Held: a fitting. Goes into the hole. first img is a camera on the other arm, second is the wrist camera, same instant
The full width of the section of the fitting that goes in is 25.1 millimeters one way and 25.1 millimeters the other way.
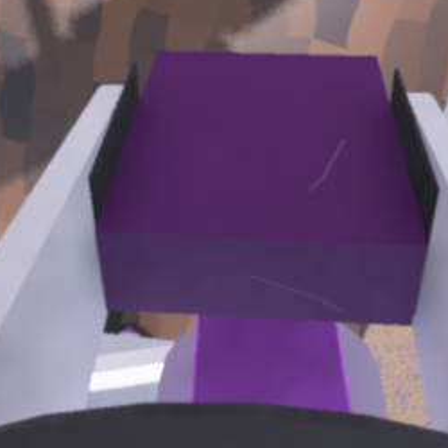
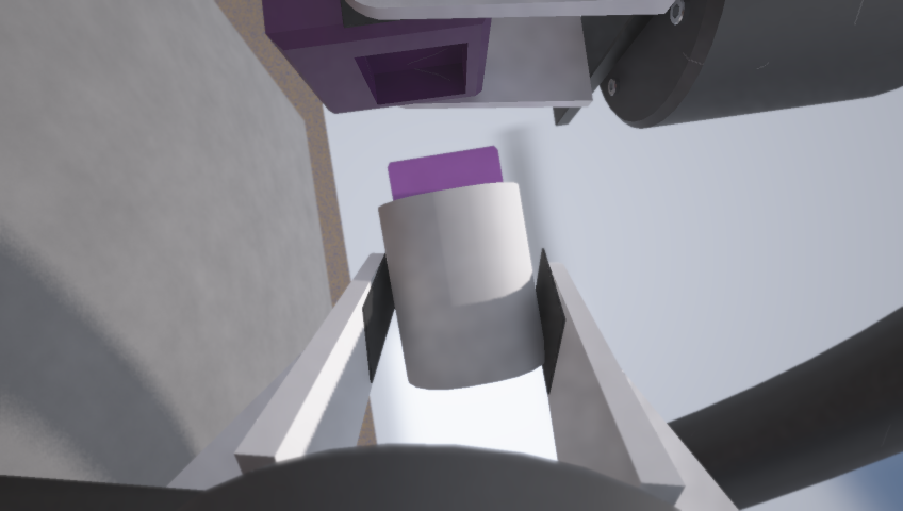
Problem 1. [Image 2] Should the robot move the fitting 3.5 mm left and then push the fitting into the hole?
Not yet. Tilt the fitting's rear end 3 degrees left and 3 degrees to the near side, pivoting on its leading end. Turn it 3 degrees counterclockwise, as seen from its rear end. Then make that move, and slide it straight in.

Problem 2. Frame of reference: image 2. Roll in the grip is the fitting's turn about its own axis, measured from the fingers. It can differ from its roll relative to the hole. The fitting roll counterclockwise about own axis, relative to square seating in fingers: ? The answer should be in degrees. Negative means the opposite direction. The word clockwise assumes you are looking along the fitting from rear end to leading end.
-5

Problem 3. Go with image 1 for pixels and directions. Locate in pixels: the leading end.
[267, 351]

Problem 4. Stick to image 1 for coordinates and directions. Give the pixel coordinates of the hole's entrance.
[271, 233]

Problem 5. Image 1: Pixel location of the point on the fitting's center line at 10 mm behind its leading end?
[269, 391]

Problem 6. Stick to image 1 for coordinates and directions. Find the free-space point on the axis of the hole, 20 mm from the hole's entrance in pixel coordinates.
[268, 321]

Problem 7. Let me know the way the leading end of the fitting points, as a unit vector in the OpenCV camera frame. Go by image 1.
[-0.06, -0.88, -0.47]

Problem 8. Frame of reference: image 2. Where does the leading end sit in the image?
[441, 165]

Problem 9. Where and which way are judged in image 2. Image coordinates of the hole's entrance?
[416, 77]

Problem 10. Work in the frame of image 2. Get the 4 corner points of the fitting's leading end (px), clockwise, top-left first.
[389, 162], [493, 145], [481, 167], [399, 180]

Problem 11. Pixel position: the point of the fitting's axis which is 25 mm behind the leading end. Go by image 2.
[457, 261]

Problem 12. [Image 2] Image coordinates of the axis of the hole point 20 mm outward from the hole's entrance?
[426, 154]

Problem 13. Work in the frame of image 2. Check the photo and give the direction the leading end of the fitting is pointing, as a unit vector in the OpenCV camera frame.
[-0.17, -0.99, -0.02]

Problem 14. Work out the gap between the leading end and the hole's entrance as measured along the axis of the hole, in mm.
23.3

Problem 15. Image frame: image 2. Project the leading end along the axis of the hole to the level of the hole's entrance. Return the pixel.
[430, 76]

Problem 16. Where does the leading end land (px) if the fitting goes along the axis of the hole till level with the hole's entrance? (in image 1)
[271, 249]
